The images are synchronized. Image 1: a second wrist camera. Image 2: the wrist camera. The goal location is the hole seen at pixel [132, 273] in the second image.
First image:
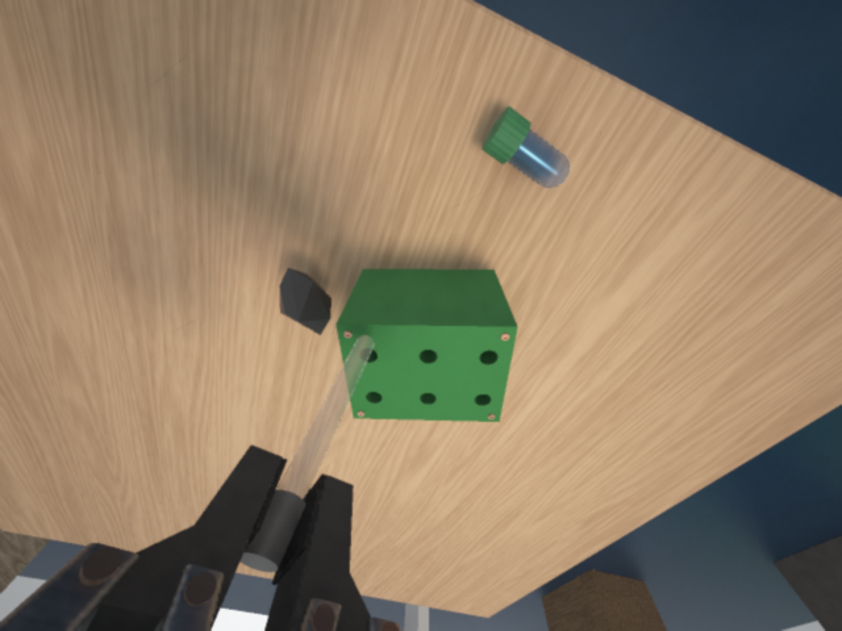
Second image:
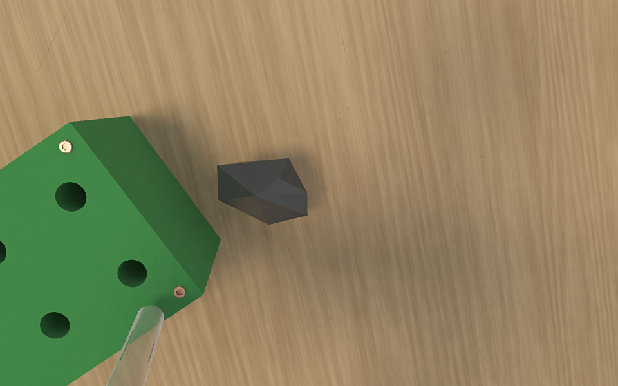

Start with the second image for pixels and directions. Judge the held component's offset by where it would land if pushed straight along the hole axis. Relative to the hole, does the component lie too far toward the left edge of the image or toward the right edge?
It lies too far toward the right edge.

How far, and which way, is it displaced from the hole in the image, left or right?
6.6 mm right

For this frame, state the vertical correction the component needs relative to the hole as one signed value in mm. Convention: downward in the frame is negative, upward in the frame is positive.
+12.4 mm

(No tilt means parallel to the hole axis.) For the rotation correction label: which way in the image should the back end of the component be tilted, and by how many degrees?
Left, 5.3°

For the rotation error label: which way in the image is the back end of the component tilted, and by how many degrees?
Right, 5.3°

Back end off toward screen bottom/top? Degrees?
Toward screen top, 2.7°

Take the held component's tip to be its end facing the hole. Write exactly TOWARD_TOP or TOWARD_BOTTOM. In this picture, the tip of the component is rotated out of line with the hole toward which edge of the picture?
TOWARD_BOTTOM

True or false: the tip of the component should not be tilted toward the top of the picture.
False
